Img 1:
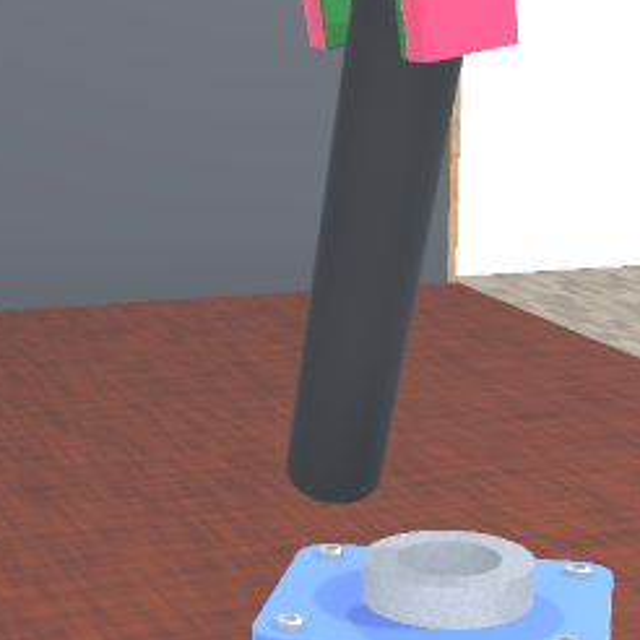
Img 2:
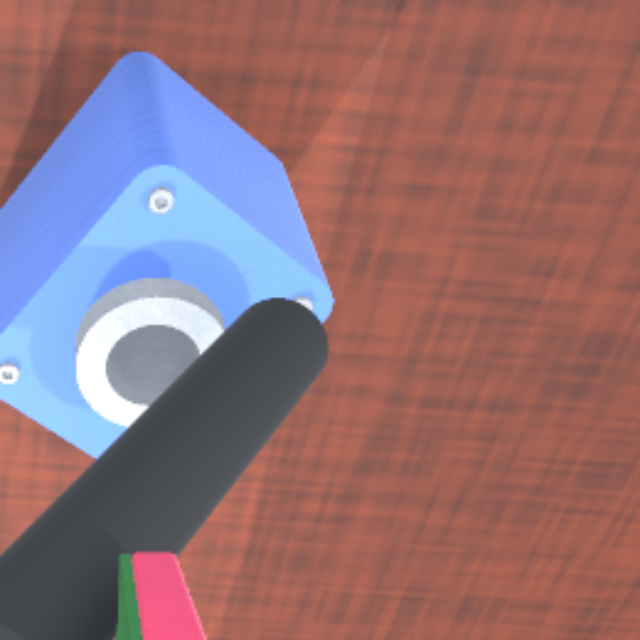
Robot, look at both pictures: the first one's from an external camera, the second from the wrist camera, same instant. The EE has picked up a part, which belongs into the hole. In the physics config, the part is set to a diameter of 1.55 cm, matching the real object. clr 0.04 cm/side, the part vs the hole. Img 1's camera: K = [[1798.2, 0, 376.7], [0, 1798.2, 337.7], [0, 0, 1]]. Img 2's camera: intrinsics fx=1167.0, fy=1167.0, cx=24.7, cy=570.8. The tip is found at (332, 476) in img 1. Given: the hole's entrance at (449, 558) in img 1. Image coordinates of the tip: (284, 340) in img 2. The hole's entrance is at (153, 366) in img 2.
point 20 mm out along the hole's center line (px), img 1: (452, 433)
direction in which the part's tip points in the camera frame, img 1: [-0.13, 0.74, 0.66]
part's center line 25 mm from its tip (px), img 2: (228, 403)
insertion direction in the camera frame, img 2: [0.00, -0.68, 0.73]
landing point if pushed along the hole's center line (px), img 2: (275, 311)
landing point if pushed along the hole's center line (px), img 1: (331, 530)

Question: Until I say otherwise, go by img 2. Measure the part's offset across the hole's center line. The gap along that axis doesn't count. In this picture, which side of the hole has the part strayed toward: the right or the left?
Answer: It has strayed toward the right.

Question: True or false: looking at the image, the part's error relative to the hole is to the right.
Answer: True

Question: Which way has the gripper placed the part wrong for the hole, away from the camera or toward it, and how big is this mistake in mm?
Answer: Toward the camera, 4.6 mm.

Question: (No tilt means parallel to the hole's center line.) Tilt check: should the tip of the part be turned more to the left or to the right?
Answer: left

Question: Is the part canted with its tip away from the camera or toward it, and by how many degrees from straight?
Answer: Tip away from the camera, 16.3°

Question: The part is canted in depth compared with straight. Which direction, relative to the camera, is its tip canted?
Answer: Away from the camera

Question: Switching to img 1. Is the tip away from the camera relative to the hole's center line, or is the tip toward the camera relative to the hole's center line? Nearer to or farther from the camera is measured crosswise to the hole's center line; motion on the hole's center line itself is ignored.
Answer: away

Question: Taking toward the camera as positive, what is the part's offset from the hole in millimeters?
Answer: -11.9 mm
